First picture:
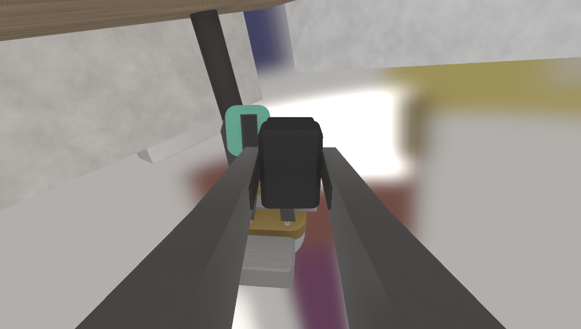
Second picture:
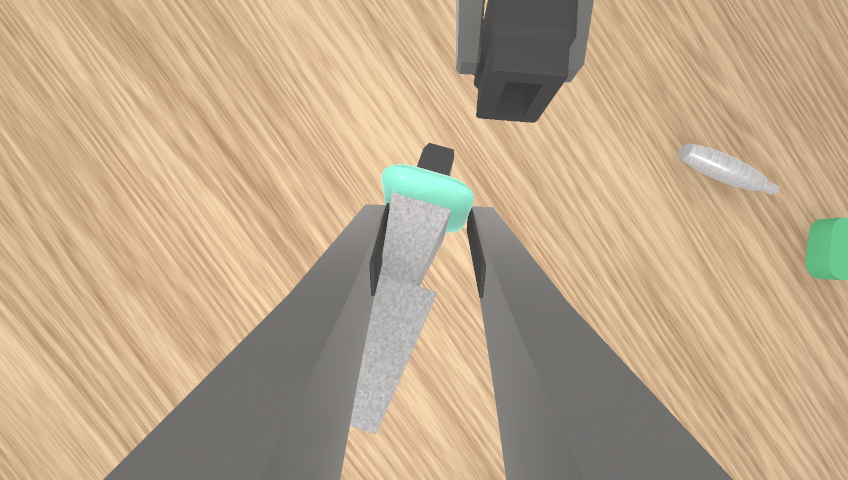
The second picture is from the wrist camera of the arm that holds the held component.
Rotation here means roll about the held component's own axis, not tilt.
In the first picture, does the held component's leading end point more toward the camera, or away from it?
Toward
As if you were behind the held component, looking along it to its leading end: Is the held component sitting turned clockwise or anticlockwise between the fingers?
Clockwise
